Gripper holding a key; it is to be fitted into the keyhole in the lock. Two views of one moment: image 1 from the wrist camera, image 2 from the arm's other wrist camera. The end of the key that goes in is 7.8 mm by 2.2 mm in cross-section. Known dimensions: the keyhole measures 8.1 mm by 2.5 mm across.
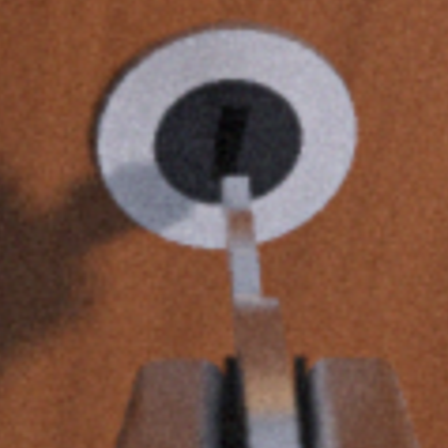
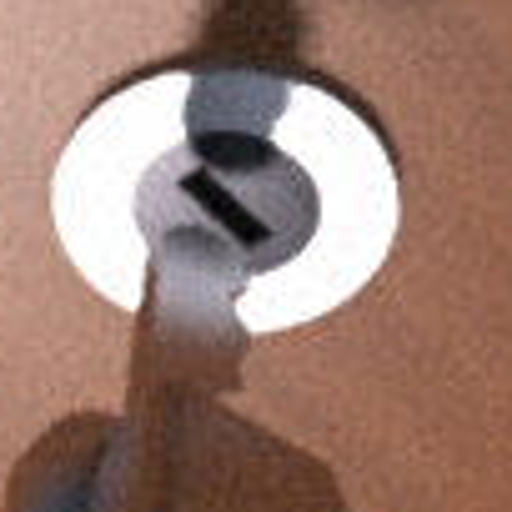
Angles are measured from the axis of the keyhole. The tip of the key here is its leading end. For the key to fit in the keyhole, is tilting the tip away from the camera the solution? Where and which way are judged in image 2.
No
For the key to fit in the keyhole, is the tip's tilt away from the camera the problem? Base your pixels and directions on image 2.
Yes
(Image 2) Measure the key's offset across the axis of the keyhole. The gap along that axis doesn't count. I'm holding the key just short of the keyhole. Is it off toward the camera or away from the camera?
It's off toward the camera.
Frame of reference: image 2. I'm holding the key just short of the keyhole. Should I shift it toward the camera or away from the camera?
I should shift it away from the camera.
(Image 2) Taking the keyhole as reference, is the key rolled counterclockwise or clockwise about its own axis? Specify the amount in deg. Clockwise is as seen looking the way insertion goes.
counterclockwise, 11 degrees
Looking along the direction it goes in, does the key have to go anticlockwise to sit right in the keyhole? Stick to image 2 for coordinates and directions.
No
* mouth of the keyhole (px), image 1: (228, 143)
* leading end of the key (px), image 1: (234, 191)
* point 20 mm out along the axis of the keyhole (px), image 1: (254, 275)
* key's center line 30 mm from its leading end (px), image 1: (261, 429)
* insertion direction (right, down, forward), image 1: [-0.13, -0.60, 0.79]
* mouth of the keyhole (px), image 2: (225, 208)
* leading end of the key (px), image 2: (202, 242)
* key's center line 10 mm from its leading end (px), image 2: (193, 336)
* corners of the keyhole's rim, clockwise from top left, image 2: (174, 182), (201, 164), (276, 234), (249, 250)
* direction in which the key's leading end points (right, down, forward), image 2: [0.07, -0.64, 0.77]
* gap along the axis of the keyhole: 5 mm
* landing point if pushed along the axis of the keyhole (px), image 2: (205, 194)
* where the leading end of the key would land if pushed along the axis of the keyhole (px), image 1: (228, 161)
